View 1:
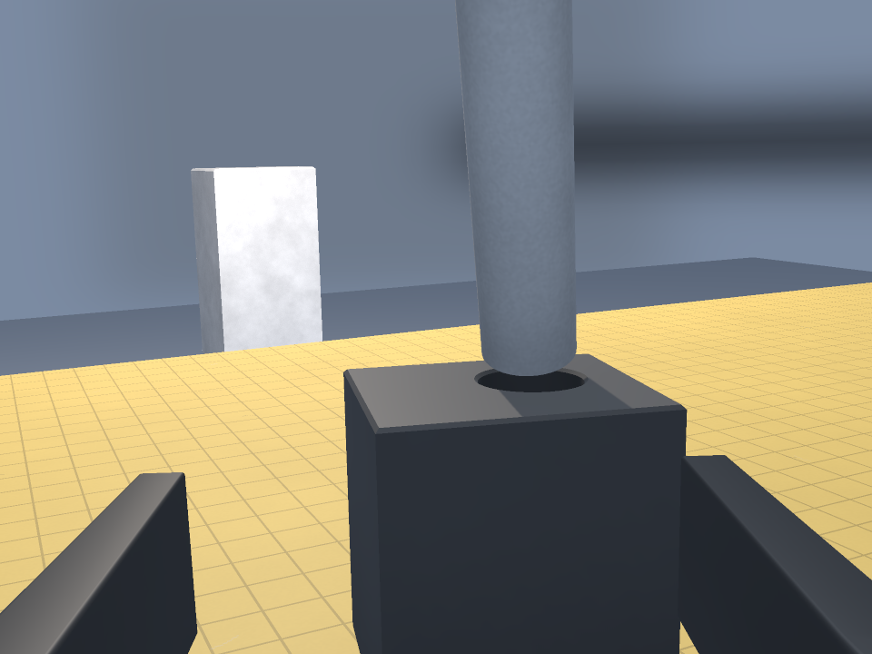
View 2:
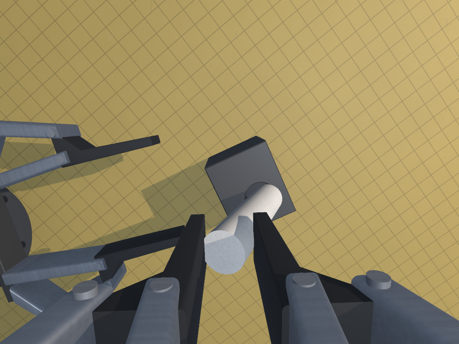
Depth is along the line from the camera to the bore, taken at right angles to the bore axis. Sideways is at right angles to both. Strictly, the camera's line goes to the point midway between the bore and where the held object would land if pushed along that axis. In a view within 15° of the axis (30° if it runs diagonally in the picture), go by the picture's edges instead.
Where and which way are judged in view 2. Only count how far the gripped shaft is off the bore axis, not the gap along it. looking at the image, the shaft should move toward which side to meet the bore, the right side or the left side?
the left side
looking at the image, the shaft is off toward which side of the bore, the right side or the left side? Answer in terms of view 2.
the right side
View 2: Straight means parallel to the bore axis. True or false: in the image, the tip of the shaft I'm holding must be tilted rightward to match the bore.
False
